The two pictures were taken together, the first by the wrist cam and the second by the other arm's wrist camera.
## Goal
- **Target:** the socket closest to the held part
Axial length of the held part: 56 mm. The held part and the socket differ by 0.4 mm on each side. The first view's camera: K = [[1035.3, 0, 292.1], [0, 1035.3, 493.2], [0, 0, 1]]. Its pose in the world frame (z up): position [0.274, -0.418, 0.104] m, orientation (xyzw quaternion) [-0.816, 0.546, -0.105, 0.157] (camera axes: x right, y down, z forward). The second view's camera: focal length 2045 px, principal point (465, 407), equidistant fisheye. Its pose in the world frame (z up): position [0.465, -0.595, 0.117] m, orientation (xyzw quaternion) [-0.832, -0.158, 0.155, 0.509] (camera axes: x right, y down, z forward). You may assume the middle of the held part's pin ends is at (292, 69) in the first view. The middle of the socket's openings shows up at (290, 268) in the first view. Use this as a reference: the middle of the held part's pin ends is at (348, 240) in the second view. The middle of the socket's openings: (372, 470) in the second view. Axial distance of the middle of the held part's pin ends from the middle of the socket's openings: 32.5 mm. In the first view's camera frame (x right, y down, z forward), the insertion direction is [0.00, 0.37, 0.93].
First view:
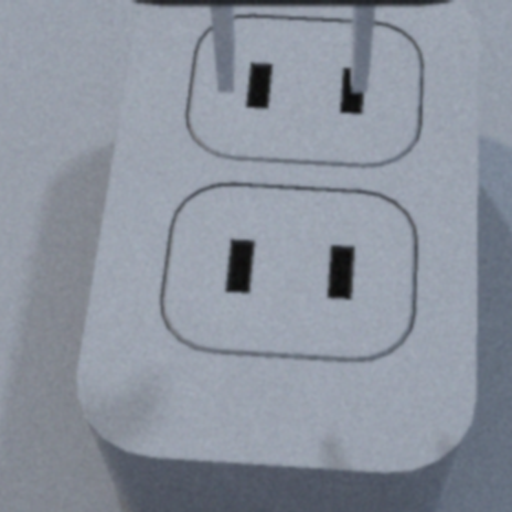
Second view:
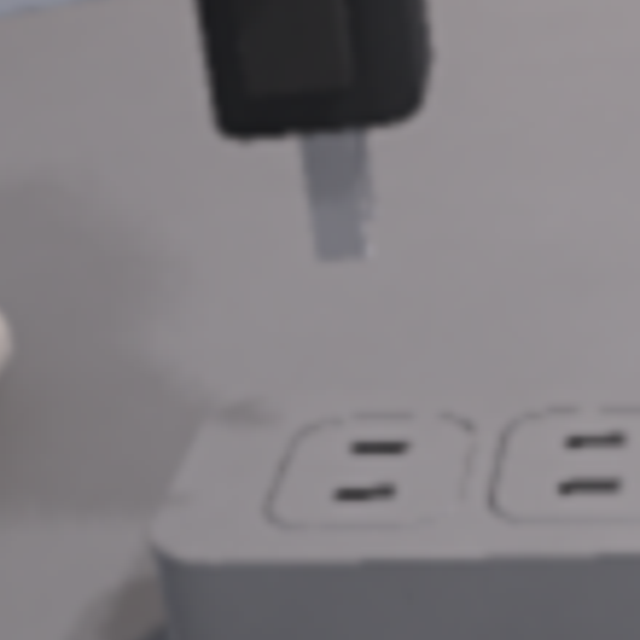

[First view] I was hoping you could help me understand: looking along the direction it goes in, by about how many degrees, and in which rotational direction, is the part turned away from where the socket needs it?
4° counterclockwise

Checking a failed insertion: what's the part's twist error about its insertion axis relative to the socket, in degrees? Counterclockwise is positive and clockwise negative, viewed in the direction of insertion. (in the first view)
4°

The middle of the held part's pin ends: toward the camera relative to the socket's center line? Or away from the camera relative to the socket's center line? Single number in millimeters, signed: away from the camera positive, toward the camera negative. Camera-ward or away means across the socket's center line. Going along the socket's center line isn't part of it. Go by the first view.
0.8

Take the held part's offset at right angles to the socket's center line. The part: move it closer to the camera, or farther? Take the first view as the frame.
Closer

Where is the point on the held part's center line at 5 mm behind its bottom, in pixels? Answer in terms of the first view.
(292, 29)

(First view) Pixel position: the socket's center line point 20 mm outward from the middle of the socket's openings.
(290, 162)

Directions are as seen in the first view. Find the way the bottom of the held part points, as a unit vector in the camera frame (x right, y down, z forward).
[0.00, 0.36, 0.93]

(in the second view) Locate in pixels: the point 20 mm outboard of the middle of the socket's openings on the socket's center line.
(354, 331)

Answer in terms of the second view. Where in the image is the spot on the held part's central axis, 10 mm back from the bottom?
(337, 164)

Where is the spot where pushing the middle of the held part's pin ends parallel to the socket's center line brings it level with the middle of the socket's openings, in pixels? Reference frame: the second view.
(378, 470)

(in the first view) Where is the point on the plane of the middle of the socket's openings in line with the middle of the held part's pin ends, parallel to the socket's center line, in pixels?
(292, 263)
